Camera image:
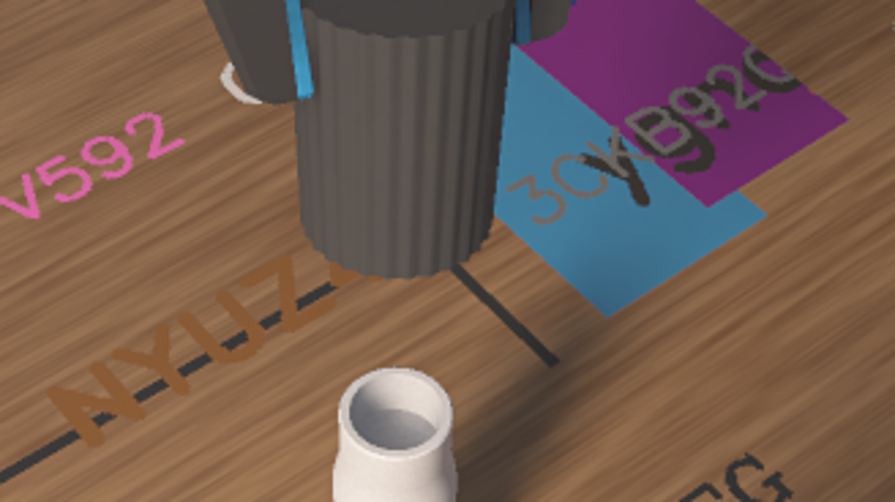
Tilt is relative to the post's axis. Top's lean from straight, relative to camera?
7° away from the camera.
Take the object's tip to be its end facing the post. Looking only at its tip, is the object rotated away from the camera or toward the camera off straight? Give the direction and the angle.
Toward the camera, 7°
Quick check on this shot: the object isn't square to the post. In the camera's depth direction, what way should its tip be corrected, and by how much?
Away from the camera, 7°
